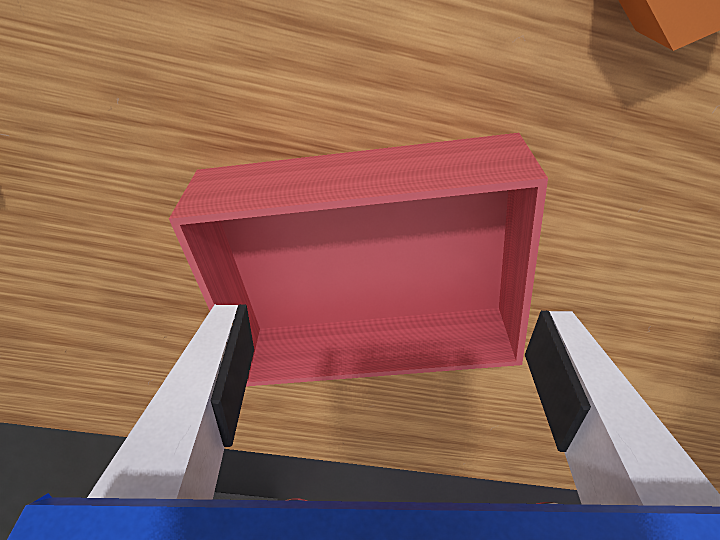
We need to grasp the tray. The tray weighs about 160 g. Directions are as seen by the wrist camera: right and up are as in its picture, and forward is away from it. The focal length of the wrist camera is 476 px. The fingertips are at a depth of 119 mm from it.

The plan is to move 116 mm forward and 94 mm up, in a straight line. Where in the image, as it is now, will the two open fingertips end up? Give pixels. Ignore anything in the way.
(305, 108) and (447, 111)

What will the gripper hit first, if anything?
Nothing

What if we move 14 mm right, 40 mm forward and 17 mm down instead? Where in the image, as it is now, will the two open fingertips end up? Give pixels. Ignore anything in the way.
(320, 364) and (529, 368)

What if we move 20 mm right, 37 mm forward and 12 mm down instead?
(339, 351) and (552, 354)
